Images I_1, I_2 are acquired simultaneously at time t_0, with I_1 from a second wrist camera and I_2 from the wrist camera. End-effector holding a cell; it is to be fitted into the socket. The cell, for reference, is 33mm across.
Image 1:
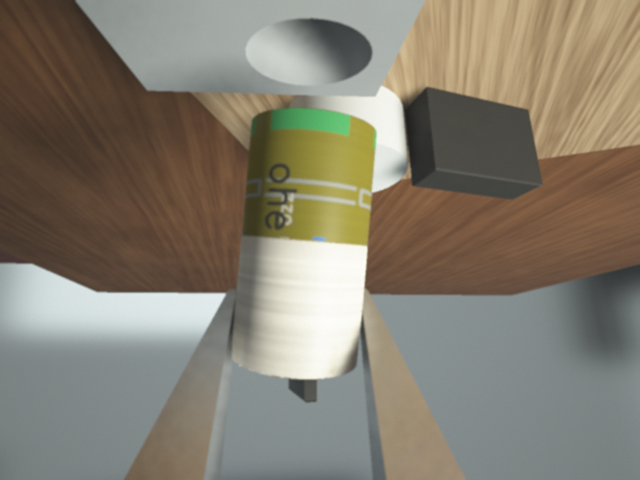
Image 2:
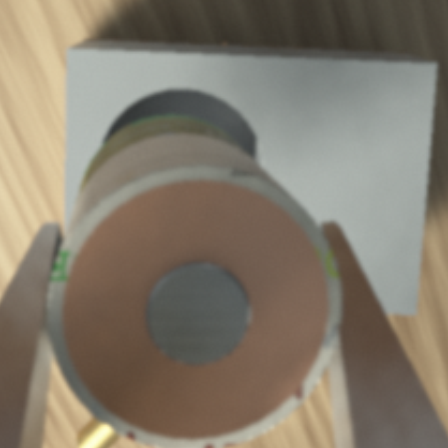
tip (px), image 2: [170, 205]
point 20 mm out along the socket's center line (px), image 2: [177, 194]
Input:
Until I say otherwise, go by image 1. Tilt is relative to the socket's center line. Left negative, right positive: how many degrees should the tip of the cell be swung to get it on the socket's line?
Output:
-5°
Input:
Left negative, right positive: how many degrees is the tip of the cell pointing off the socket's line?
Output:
5°
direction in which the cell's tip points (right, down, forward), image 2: [-0.12, -0.10, 0.99]
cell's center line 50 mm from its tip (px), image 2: [190, 283]
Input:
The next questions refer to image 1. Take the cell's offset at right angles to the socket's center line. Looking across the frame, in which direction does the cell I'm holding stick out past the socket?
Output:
To the right.
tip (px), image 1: [314, 128]
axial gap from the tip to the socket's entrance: 20.4 mm
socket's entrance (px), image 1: [309, 57]
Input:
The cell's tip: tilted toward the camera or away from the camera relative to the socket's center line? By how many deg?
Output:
toward, 3 degrees
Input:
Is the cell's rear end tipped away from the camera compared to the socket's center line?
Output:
yes
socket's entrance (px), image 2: [180, 171]
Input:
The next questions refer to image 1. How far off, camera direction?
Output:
1.8 mm too close to the camera.
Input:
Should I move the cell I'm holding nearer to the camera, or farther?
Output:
I should move it farther.
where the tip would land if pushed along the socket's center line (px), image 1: [314, 53]
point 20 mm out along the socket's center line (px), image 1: [309, 129]
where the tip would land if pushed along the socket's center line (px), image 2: [174, 179]
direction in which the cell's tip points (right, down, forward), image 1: [0.09, -1.00, 0.00]
